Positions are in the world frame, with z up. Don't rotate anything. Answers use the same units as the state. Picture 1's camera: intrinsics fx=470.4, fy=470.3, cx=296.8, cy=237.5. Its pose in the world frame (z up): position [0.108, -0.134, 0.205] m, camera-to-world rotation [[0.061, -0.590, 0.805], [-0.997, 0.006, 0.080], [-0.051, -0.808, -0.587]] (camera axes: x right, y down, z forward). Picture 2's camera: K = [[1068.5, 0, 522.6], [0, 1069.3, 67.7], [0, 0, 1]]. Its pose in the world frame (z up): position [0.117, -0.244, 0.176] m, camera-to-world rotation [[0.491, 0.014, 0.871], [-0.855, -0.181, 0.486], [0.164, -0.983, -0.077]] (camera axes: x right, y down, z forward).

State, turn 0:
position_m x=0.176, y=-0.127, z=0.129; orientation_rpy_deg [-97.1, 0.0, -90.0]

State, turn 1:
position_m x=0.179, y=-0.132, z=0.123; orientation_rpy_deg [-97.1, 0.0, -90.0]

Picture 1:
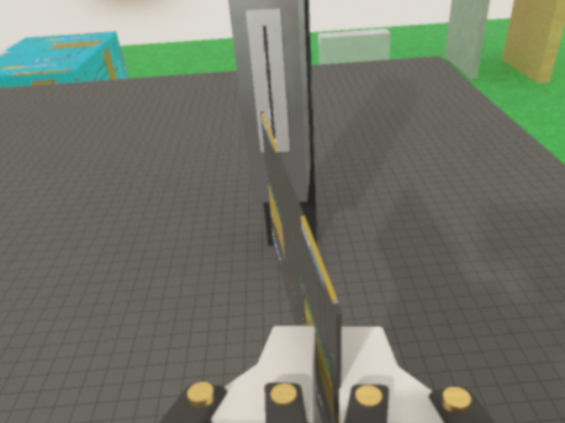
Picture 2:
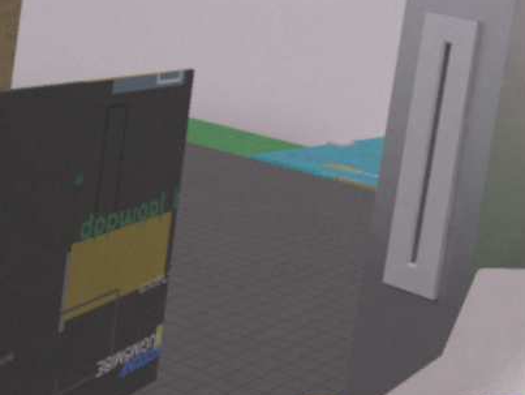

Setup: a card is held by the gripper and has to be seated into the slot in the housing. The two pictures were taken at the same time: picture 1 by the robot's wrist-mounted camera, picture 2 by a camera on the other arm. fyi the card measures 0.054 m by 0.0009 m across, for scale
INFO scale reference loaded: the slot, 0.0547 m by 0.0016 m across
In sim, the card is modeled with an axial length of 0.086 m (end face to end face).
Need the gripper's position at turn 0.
x=0.176, y=-0.127, z=0.129

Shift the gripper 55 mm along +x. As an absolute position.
x=0.234, y=-0.132, z=0.123

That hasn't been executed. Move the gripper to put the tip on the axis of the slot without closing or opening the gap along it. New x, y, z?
x=0.179, y=-0.123, z=0.128
